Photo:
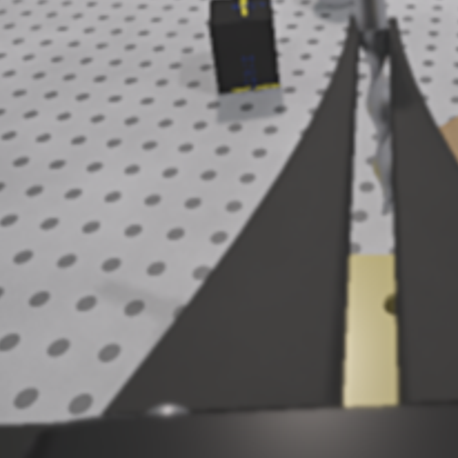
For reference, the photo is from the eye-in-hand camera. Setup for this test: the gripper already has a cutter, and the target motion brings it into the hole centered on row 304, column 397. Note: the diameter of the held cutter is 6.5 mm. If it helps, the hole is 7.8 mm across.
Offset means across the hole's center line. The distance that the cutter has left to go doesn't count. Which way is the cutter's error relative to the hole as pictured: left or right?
Left

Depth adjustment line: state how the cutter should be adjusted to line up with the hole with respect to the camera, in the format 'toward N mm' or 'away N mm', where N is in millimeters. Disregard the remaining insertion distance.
away 7 mm

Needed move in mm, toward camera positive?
-7 mm

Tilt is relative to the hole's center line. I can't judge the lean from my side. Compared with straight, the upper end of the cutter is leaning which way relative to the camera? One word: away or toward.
away

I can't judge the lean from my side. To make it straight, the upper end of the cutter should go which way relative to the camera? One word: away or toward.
toward

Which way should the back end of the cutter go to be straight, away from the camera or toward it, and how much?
Toward the camera, 4 degrees.

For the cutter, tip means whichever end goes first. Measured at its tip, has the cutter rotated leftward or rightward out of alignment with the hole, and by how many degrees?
Rightward, 4°

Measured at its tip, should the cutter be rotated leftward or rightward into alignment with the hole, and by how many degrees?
Leftward, 4°
